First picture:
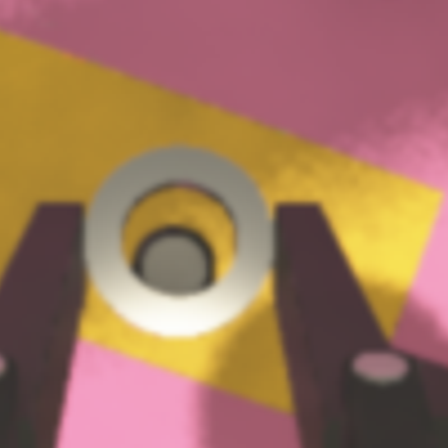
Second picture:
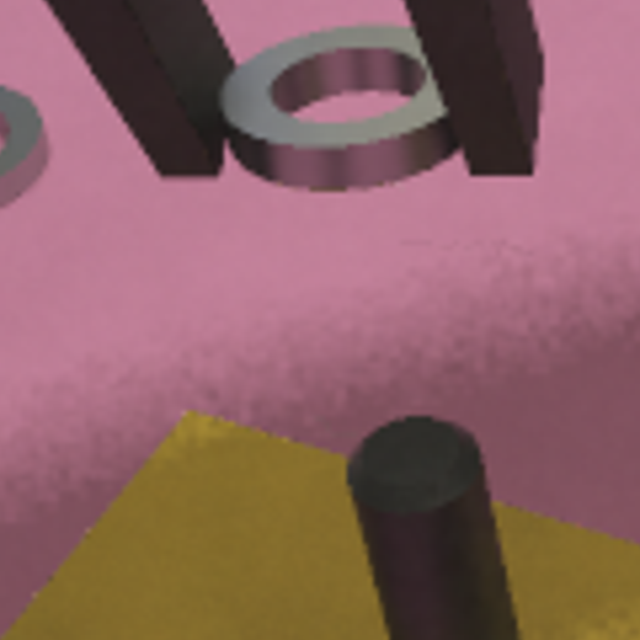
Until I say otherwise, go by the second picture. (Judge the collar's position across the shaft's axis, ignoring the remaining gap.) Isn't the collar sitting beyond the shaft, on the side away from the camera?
Yes
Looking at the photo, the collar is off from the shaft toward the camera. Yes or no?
No
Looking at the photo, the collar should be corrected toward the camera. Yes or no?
Yes
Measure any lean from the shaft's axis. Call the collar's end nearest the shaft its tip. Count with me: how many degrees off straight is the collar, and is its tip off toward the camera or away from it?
9 degrees, toward the camera.
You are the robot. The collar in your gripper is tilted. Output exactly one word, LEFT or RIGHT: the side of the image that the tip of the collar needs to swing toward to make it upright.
RIGHT
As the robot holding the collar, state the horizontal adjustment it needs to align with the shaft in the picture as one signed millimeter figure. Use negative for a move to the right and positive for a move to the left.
+2.0 mm
